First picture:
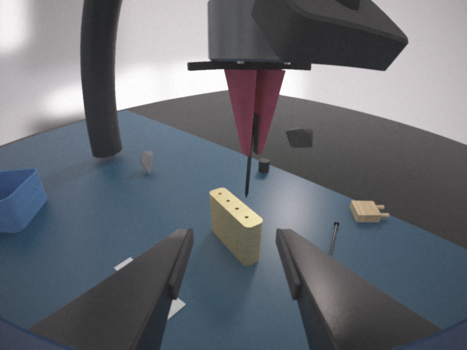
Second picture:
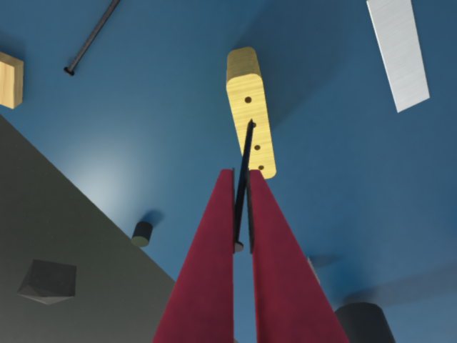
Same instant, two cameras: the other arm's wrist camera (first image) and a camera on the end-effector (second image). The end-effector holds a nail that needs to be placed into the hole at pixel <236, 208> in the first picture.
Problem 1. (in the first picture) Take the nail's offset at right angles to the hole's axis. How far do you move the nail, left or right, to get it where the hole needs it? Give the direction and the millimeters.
8 mm left
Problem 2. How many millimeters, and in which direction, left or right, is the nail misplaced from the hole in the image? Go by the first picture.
8 mm, right
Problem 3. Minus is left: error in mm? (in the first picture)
8 mm
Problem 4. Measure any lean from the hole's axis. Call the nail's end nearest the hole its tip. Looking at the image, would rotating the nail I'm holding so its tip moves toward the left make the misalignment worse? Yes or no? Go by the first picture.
Yes
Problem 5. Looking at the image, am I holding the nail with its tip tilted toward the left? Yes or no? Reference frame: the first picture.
Yes
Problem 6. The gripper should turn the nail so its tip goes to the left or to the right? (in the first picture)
So the tip goes to the right.
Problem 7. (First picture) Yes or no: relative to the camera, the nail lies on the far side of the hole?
No
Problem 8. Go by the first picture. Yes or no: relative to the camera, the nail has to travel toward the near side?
No
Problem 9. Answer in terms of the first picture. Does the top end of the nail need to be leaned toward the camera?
Yes
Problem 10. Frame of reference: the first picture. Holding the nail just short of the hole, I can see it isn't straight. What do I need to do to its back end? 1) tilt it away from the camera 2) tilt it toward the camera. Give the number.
2
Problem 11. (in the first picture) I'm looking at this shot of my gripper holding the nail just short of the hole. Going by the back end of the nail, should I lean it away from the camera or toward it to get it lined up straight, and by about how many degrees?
Toward the camera, 12°
